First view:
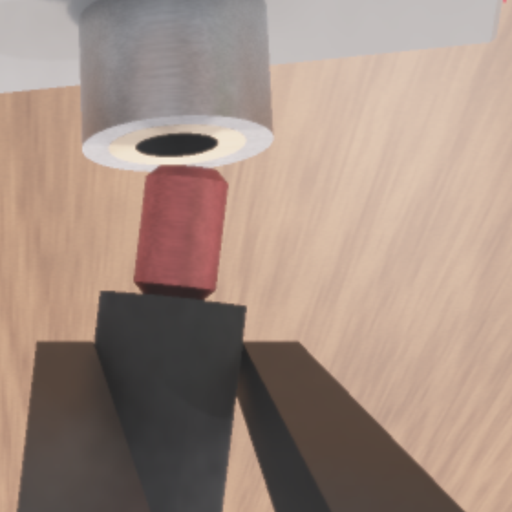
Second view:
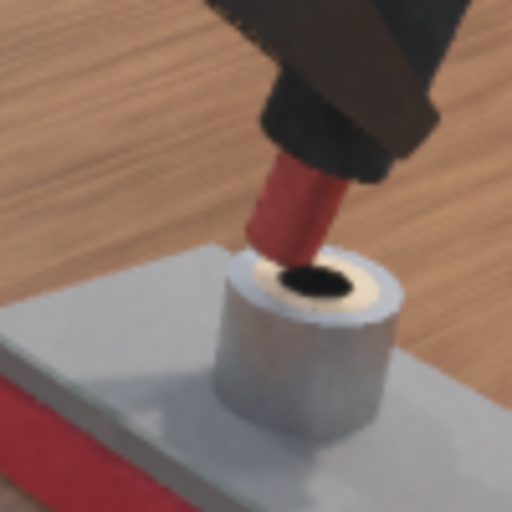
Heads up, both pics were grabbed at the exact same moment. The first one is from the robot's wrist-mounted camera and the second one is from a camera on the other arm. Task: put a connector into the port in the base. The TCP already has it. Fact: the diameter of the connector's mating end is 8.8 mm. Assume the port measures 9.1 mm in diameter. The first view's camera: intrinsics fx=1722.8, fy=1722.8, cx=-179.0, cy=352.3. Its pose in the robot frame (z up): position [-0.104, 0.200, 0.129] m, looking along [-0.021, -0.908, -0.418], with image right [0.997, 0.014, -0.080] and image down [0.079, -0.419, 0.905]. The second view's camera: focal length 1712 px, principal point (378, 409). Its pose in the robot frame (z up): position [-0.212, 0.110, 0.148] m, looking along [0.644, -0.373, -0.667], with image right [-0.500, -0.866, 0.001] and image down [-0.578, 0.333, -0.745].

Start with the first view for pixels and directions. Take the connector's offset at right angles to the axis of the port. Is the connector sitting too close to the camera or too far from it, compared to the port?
Too close
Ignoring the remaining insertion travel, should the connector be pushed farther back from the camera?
Yes.
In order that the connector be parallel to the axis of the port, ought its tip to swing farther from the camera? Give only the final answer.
Yes
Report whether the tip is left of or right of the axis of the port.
Right
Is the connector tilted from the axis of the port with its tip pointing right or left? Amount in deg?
9 degrees right
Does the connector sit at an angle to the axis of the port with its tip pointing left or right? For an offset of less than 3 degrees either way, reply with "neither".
Right
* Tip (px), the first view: (188, 167)
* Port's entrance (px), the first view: (176, 145)
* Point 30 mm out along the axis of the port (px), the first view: (187, 413)
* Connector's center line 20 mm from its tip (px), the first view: (166, 354)
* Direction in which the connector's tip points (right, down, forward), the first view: [0.11, -0.99, -0.03]
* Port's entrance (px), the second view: (316, 281)
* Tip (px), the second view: (276, 252)
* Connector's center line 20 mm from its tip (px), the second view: (345, 98)
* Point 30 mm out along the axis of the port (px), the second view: (359, 35)
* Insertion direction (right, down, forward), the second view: [-0.17, 0.85, 0.50]
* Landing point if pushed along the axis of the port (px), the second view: (270, 287)
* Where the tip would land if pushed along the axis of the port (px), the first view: (186, 127)
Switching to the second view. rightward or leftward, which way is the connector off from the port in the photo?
leftward
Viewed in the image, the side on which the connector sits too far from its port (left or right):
Left
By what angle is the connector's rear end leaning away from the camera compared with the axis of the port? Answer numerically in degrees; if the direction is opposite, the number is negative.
1
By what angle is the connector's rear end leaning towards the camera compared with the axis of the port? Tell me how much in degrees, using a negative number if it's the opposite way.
-1
